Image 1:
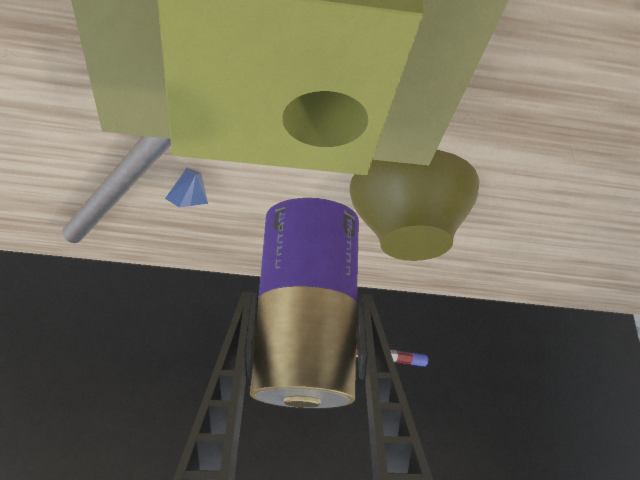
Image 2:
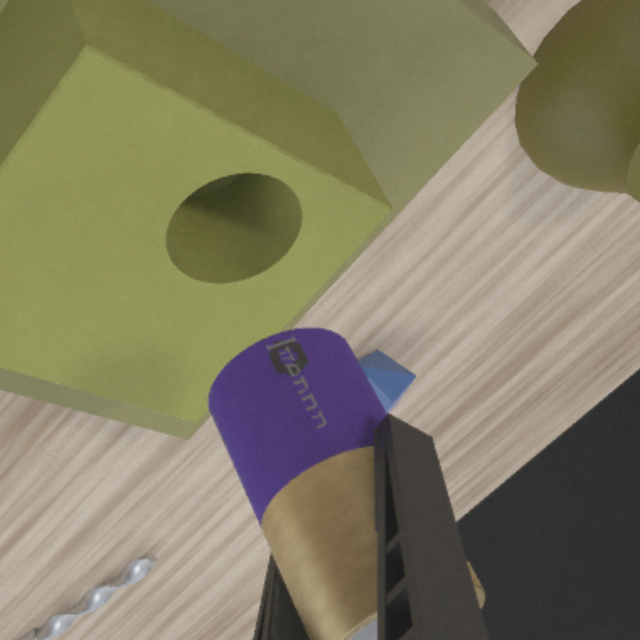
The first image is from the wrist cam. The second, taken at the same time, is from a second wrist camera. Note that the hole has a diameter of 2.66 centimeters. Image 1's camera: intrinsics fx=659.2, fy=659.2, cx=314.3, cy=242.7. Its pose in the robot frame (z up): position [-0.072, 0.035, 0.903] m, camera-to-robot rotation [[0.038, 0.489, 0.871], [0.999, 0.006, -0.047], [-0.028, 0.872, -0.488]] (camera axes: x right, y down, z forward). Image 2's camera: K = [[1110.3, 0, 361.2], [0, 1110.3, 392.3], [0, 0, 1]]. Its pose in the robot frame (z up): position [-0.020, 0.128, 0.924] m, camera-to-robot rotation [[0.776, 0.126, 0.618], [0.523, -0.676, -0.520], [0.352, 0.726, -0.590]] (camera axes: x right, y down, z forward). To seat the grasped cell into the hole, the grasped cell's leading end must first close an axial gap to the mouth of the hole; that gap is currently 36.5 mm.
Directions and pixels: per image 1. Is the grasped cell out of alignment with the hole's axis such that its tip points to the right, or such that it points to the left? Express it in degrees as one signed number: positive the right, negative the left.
1.1

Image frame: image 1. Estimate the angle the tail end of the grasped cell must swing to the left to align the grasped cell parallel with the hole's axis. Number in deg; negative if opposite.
-1.1

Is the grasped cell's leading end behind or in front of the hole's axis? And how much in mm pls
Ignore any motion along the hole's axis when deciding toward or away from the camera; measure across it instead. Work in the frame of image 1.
in front, 1.7 mm

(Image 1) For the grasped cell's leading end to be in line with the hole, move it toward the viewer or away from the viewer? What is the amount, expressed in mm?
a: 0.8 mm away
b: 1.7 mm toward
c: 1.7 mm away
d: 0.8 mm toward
c

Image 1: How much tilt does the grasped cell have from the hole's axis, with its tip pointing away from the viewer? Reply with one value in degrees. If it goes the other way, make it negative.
-5.1

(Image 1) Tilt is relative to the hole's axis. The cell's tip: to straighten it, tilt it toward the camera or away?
Away, by 5.1°.

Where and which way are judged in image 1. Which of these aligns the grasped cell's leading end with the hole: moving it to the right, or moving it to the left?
right

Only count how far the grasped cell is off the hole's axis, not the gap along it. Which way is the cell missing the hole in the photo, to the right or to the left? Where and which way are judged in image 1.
It's missing it to the left.
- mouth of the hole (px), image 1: [325, 120]
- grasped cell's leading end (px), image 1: [312, 218]
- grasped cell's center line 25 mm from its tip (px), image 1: [307, 303]
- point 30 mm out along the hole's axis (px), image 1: [323, 202]
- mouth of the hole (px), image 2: [235, 230]
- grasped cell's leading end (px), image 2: [280, 379]
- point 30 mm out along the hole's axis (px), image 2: [285, 342]
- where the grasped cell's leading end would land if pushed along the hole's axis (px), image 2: [220, 239]
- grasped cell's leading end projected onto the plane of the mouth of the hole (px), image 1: [315, 116]
